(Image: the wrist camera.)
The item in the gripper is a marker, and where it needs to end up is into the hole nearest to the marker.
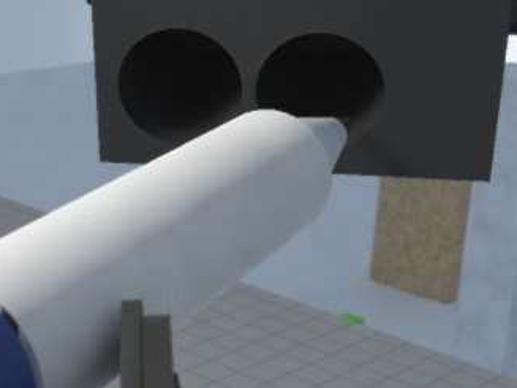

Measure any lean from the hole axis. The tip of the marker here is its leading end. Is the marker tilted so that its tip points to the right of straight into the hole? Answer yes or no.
yes
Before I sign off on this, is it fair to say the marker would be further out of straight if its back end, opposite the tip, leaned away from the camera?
No
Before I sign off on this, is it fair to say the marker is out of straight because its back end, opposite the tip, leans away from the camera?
No
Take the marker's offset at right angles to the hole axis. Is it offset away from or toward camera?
Away
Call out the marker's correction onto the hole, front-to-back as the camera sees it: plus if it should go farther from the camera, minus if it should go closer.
-5 mm
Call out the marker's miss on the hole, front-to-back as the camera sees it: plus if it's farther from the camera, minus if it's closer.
+5 mm
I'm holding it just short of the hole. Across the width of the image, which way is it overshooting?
To the right.
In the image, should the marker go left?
Yes
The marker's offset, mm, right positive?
5 mm
